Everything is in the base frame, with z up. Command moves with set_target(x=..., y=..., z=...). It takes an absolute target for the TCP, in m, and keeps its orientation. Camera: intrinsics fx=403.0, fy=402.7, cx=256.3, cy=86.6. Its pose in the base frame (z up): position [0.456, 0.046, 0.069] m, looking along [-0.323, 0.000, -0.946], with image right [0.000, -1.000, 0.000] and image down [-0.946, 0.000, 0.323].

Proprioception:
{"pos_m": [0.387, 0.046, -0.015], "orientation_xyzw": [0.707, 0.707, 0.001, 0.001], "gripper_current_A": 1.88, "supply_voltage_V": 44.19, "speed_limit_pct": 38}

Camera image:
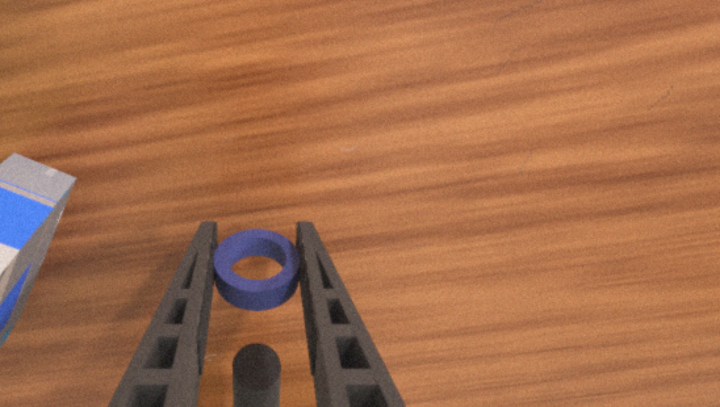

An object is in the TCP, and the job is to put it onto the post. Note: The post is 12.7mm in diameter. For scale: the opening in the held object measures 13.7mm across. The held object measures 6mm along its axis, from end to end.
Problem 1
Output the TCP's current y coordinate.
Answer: 0.046 m
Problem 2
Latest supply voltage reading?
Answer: 44.19 V
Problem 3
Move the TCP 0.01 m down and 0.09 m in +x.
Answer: set_target(x=0.477, y=0.046, z=-0.025)
